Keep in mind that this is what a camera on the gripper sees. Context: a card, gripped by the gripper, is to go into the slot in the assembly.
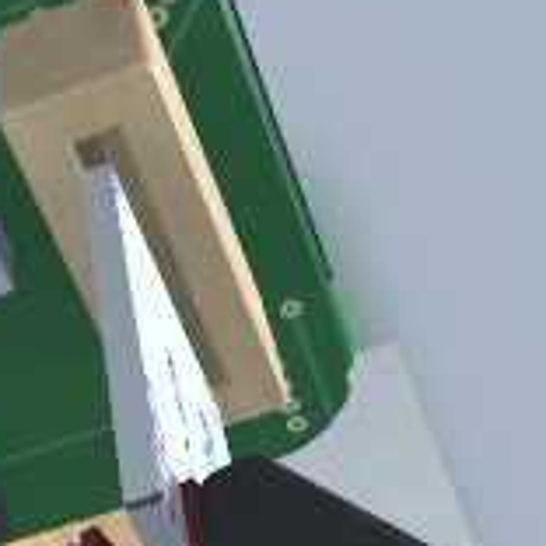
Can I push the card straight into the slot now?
Yes. It's lined up and straight, so push it straight in.
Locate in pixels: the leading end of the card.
(153,296)
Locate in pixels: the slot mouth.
(154,273)
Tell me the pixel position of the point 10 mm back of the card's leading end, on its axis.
(170,385)
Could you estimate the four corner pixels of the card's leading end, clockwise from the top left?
(81,171), (110,161), (218,407), (192,415)
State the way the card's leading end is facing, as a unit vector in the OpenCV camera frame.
[-0.02, -0.52, 0.85]
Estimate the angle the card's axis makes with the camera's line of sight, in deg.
37 degrees
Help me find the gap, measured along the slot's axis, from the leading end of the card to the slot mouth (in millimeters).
2.5 mm
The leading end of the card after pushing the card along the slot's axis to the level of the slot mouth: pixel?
(149,275)
